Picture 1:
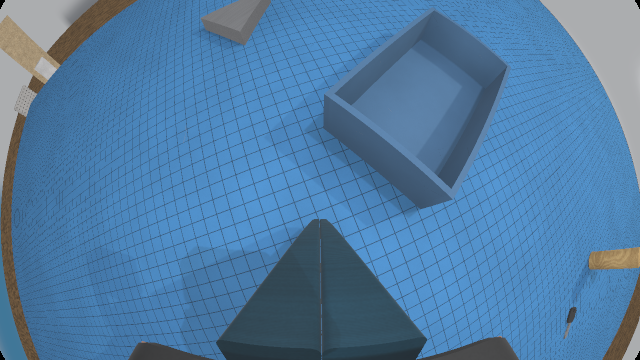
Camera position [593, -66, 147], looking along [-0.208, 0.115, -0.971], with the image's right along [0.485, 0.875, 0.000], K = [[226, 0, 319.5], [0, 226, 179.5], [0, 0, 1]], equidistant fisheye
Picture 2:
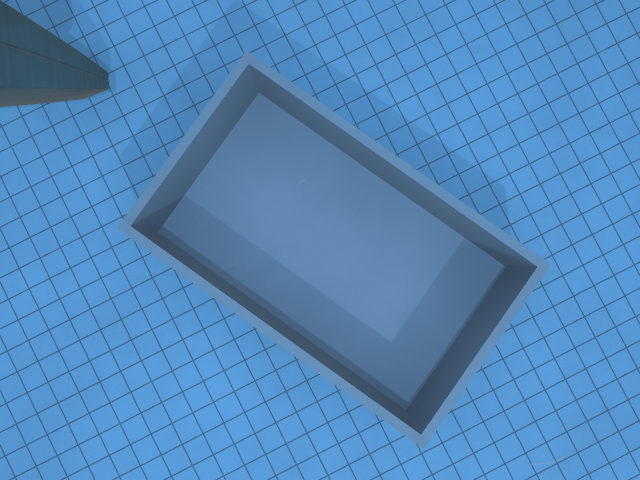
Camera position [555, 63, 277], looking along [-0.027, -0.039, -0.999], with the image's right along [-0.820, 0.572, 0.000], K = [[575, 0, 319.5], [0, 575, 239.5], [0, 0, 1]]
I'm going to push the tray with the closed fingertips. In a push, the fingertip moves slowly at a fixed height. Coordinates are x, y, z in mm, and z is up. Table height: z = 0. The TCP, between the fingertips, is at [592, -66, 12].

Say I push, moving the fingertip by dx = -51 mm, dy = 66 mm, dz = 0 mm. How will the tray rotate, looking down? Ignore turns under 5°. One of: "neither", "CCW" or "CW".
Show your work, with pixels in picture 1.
The push goes from [319, 231] to [368, 117].
In picture 1, it goes mostly up.
The center of mass is at [431, 93].
The push's line passes left of the center of mass.
Pushing up, left of the center of mass, turns it clockwise.
Answer: CW
